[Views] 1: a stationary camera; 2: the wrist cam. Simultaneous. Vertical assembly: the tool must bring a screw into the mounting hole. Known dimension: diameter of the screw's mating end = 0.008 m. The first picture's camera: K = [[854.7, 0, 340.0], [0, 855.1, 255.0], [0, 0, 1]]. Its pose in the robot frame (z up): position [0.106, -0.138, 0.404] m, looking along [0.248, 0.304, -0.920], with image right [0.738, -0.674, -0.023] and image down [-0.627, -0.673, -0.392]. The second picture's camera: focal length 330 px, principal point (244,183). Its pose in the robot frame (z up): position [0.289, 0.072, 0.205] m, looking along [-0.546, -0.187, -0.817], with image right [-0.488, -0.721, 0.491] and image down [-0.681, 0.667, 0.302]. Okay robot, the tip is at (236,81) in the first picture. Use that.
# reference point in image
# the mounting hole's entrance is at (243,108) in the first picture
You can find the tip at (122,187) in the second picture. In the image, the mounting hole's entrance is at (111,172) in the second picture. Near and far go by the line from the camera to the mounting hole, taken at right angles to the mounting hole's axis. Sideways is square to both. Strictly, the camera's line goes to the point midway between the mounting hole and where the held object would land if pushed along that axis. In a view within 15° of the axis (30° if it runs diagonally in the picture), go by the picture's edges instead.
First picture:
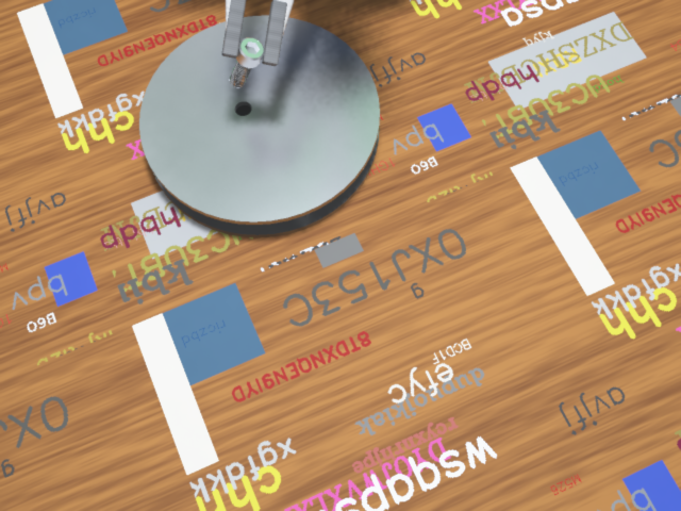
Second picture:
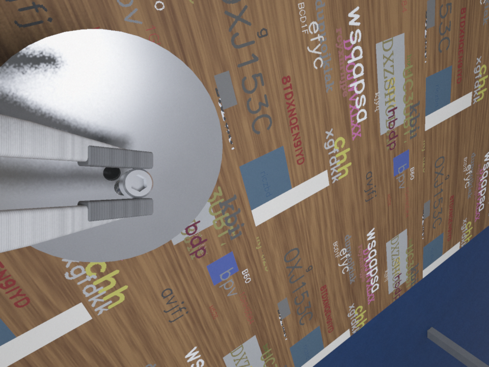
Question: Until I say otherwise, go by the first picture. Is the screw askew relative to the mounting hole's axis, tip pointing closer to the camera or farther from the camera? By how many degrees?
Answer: Farther, 7 deg

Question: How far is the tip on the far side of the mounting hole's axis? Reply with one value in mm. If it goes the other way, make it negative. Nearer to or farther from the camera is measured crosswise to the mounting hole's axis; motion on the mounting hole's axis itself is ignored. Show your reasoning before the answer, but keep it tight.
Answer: The first picture: tip at (236,81), mounting hole at (243,108)
The second picture: tip at (122,187), mounting hole at (111,172)
Let g be the gap along the axis, d the offset away from the first picture's camera, and s the offset to the right in the first picture
s ≈ 0.0 mm
In the first picture it looks 14.0 mm out along the axis: 0.55 g + 0.83 d = 14.0
In the second picture it looks 0.7 mm across the axis (right is positive): -0.97 d + 0.25 s = 0.7
Solving: g = 26.5 mm, d = -0.7 mm
Final answer: -0.7

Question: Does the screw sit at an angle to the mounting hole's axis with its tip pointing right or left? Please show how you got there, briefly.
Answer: Tip at (236,81)
30 mm back along its center line: (252,48)
If it were straight, that would be at (228,44)
The difference has a component of 22.3 px right
At about 2.13 px/mm, that's 22.3 / 2.13 = 10.5 mm
Its rear end leans asin(10.5 / 30) = 20° that way, so its tip points left
Final answer: Left
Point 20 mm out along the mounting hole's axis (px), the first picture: (238,87)
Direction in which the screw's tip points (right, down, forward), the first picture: [-0.35, 0.34, 0.88]
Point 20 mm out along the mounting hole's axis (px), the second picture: (118,183)
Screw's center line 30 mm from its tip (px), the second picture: (138,183)
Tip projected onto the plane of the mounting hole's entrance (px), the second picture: (113,172)
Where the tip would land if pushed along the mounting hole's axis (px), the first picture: (243,109)
